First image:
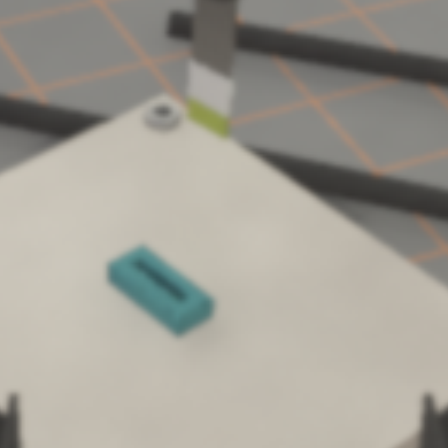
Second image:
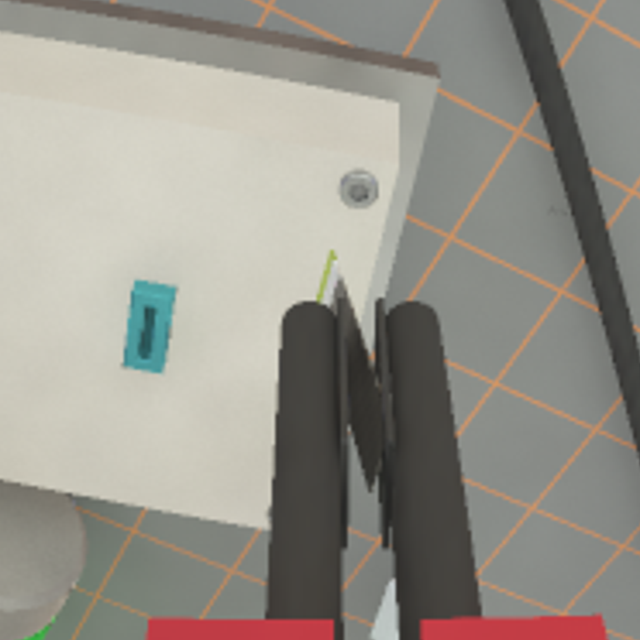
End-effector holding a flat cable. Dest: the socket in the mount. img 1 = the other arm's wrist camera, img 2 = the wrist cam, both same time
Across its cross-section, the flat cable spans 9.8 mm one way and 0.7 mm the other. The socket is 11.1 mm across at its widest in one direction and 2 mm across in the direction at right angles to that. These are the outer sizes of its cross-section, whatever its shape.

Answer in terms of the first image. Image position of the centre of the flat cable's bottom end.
[207, 128]
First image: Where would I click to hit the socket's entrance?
[160, 278]
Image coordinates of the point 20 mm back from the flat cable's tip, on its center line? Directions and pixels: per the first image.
[215, 8]
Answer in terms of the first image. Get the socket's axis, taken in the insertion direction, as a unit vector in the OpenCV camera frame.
[-0.04, 0.68, 0.74]
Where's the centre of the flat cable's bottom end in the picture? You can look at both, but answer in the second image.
[324, 277]
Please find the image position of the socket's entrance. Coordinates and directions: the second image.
[147, 334]
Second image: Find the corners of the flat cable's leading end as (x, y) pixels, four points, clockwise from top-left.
[330, 249], [334, 250], [319, 304], [314, 303]
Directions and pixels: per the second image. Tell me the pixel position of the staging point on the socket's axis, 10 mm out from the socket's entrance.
[136, 367]
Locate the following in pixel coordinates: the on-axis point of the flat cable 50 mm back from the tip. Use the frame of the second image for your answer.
[373, 435]
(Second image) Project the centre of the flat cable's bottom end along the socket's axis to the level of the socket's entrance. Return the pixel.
[325, 266]
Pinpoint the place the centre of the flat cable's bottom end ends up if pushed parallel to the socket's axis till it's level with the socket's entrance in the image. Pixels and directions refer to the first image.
[206, 145]
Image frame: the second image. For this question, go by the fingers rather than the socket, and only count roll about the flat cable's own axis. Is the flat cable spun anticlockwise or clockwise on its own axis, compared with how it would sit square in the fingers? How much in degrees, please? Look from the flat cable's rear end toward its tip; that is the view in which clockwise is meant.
clockwise, 15°
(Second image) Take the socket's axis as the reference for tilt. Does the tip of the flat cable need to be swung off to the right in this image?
Yes.
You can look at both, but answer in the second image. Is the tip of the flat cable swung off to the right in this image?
No.
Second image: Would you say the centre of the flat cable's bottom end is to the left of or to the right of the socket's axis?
right
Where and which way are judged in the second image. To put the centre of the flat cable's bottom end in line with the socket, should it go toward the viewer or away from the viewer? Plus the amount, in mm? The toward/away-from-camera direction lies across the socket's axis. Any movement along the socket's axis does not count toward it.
away, 20.7 mm
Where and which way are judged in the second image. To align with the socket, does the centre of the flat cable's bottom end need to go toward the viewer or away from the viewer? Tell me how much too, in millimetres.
away, 20.7 mm
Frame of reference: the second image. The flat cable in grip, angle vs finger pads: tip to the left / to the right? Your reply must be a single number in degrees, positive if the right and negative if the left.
-7
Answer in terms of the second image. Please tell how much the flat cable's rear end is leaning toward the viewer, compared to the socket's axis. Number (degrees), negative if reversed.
+9
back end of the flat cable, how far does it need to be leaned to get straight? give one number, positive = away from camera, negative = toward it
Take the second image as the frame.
+9°
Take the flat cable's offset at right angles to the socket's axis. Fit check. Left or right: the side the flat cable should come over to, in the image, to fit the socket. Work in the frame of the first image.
Left
